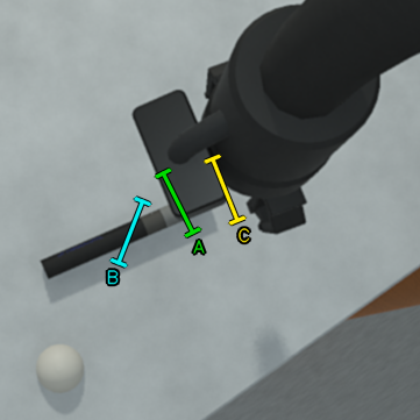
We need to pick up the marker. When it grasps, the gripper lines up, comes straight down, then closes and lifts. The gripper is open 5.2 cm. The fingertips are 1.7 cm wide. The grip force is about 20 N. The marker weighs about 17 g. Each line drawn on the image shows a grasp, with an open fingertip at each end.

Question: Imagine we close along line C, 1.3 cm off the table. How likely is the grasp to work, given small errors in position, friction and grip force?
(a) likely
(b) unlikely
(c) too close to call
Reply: b
